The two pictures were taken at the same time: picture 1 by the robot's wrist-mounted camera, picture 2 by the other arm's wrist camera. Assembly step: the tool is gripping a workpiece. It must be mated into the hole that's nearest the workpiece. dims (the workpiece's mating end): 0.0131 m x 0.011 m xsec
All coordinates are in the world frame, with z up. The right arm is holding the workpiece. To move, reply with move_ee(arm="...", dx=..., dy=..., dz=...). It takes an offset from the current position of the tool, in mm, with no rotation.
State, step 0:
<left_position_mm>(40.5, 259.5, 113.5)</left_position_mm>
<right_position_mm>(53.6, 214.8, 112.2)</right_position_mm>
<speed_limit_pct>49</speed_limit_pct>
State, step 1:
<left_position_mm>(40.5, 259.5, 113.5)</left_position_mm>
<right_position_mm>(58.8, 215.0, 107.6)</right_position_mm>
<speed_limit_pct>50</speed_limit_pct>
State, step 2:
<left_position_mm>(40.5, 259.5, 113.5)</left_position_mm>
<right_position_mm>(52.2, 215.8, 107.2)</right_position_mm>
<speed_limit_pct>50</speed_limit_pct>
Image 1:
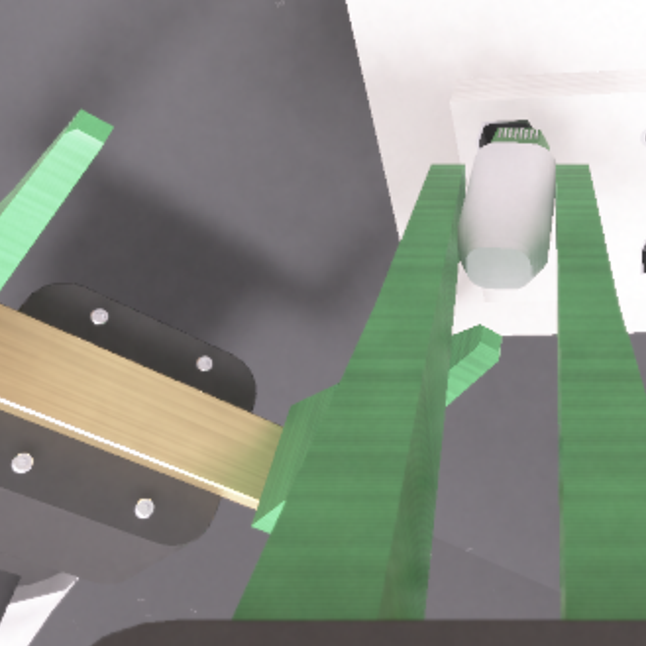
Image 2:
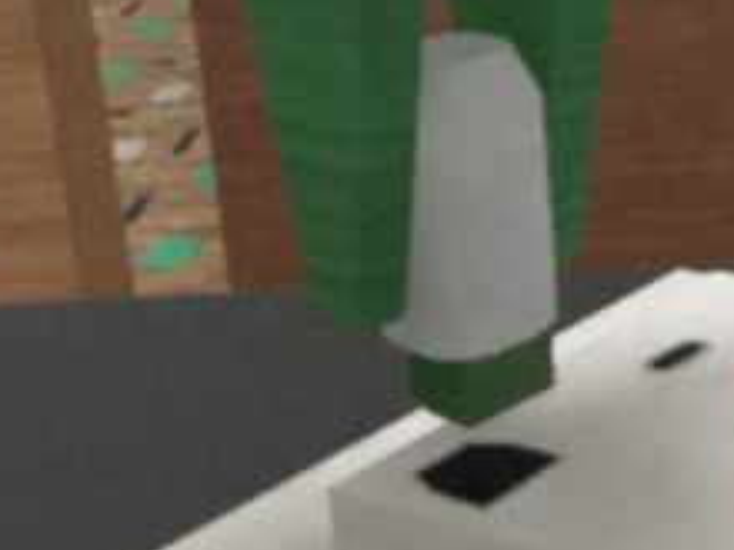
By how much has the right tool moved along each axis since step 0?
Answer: (-1.4, 1.0, -5.0)
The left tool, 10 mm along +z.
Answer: move_ee(arm="left", dx=0.0, dy=0.0, dz=10.0)
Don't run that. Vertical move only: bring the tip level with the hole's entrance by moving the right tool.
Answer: move_ee(arm="right", dx=0.0, dy=0.0, dz=-6.7)
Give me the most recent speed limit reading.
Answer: 50%
